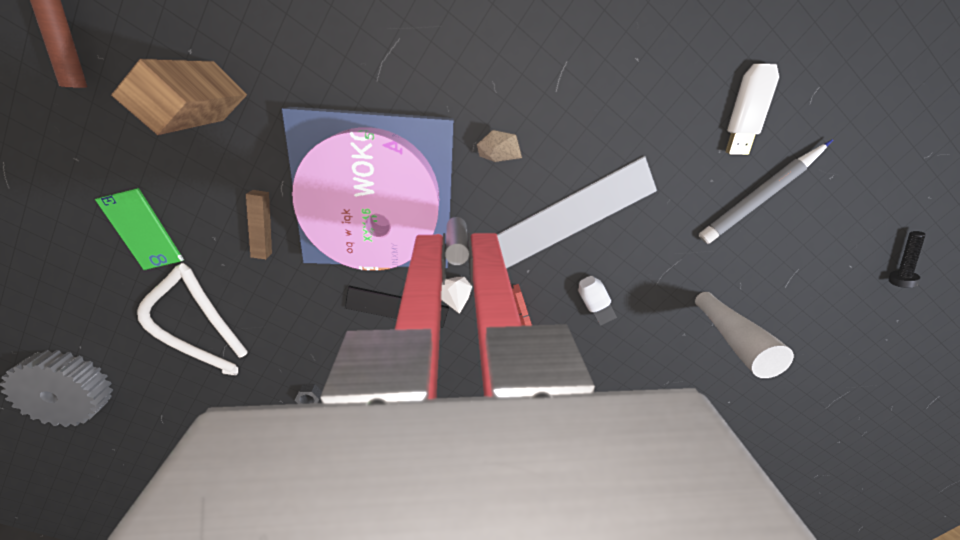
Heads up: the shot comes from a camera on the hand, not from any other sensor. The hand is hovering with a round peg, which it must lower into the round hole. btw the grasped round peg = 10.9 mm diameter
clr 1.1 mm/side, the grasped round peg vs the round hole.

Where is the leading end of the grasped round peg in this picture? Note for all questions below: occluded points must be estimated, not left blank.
(456, 226)

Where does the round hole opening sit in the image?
(377, 226)

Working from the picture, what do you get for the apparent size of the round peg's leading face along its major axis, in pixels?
20 px

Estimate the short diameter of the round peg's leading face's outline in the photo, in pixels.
19 px

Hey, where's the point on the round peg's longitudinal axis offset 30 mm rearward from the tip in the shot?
(457, 248)

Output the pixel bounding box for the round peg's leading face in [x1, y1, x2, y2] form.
[446, 217, 466, 235]

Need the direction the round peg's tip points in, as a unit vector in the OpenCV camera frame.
[-0.06, -0.45, 0.89]

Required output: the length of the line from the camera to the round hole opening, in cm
22.7 cm

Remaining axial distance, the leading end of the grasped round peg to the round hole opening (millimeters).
2.7 mm

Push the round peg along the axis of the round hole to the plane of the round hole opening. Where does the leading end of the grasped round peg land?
(456, 224)

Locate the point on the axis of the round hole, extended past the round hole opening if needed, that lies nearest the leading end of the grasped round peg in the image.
(376, 228)

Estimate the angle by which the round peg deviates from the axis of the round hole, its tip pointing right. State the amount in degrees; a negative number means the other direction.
0.0
